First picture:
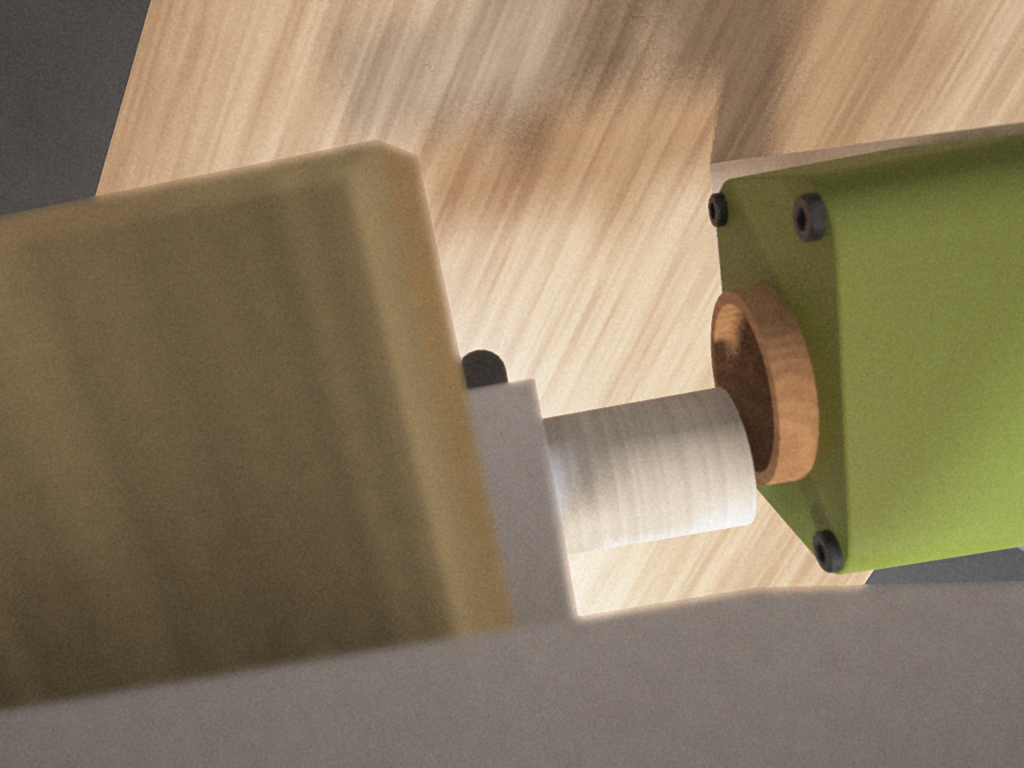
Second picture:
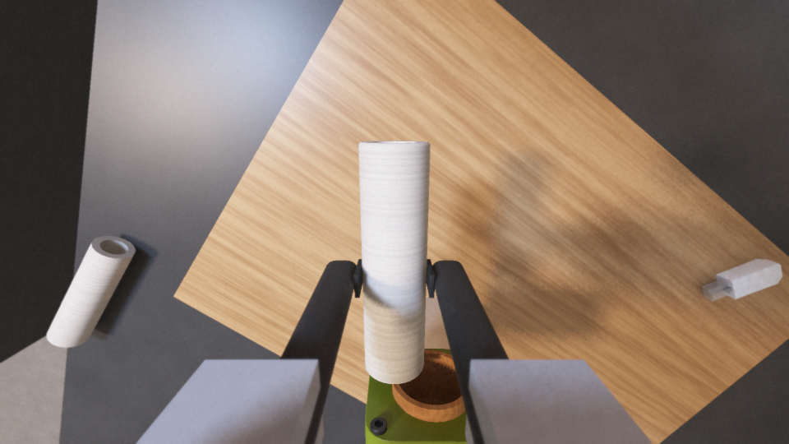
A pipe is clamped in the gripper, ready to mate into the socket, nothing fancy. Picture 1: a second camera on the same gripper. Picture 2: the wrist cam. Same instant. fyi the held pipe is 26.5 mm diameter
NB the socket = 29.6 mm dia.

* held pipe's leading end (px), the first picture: (731, 455)
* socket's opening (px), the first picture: (740, 388)
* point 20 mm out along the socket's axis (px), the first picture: (626, 407)
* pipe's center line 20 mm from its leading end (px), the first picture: (627, 472)
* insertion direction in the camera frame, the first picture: [0.98, -0.17, -0.04]
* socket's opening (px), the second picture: (431, 376)
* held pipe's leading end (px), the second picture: (394, 361)
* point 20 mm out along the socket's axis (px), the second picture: (433, 336)
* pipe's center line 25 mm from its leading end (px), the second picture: (394, 312)
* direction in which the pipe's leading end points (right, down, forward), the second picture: [0.00, 0.96, 0.28]
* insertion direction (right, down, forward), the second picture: [-0.01, 0.96, 0.28]
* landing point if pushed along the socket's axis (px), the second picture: (394, 362)
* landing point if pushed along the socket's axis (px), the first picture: (732, 454)
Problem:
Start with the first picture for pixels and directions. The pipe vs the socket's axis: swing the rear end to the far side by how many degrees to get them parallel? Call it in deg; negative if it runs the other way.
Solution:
-1
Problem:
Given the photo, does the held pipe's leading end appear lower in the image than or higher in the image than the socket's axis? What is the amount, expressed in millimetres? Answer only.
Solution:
12 mm lower
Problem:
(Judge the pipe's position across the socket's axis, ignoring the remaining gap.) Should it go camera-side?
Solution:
Yes.
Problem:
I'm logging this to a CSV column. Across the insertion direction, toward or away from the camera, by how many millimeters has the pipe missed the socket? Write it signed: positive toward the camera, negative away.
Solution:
-14
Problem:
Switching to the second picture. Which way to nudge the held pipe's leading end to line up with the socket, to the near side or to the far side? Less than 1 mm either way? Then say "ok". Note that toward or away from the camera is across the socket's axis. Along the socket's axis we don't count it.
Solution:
near side
